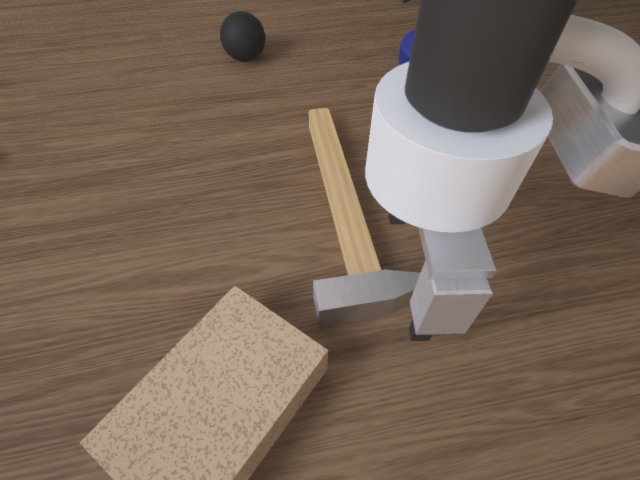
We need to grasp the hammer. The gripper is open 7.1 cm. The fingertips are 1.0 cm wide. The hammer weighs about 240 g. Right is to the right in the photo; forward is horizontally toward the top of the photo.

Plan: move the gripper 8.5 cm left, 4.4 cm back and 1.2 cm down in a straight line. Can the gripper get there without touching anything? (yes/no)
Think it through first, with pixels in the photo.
Path of the gripper's tip: (406, 271) to (254, 352)
Height above the table: 3.4 cm to 2.2 cm
After 6.4 cm, a finger hits the sponge at (299, 388).
Answer: no
